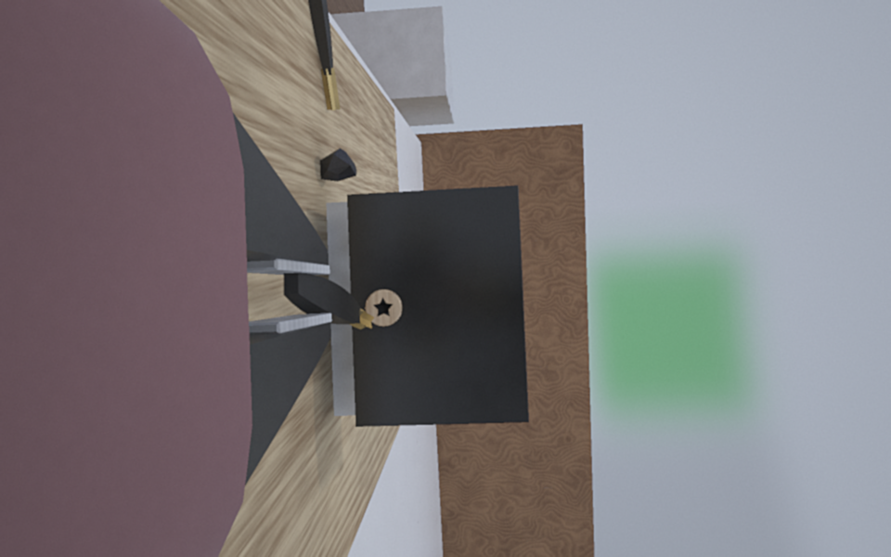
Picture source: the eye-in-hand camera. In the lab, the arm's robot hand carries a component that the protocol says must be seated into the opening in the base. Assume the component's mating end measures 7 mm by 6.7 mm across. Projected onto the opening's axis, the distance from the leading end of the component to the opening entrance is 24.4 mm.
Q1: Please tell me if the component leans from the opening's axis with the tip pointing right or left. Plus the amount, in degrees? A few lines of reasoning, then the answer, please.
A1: Tip at [366, 321]
50 mm back along its center line: [329, 302]
If it were straight, that would be at [328, 332]
The difference has a component of 0.8 px right
At about 3.39 px/mm, that's 0.8 / 3.39 = 0.2 mm
Its rear end leans asin(0.2 / 50) = 0° that way
Answer: 0°
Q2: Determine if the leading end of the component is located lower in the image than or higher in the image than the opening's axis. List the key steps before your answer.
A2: Tip at [366, 321], opening at [383, 307]
Gap along the axis ≈ 24.4 mm
Pushed straight in, it lands at [378, 317]
Its miss has a component of 9.7 px down in the image
Scale that way ≈ 2.33 px/mm
Offset = 9.7 / 2.33 = 4.2 mm
Answer: Lower
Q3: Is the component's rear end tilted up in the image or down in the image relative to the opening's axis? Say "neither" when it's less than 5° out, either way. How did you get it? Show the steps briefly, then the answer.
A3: Tip at [366, 321]
50 mm back along its center line: [329, 302]
If it were straight, that would be at [328, 332]
The difference has a component of 29.3 px up in the image
At about 3.45 px/mm, that's 29.3 / 3.45 = 8.5 mm
Its rear end leans asin(8.5 / 50) = 10° that way, so its tip points down in the image
Answer: Up
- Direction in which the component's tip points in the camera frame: [0.06, 0.19, 0.98]
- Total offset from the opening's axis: 4.6 mm
